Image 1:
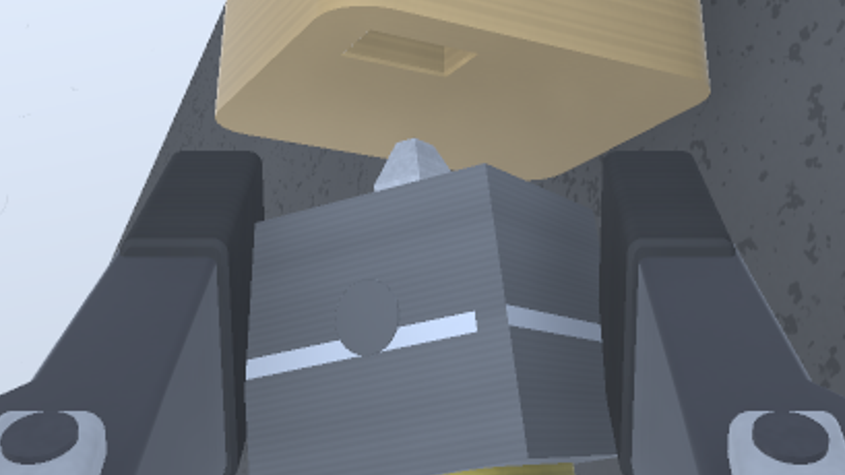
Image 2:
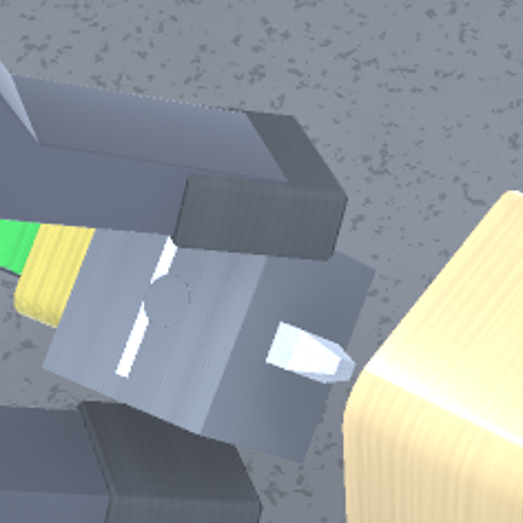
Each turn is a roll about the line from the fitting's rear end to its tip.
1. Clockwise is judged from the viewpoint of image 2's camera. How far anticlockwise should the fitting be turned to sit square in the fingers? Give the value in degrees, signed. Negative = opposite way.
26

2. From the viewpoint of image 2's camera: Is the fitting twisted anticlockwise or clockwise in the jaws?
Clockwise

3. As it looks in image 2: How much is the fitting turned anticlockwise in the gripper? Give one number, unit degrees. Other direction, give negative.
-26

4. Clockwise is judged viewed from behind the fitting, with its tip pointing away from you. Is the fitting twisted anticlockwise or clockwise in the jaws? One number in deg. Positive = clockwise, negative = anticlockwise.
-26
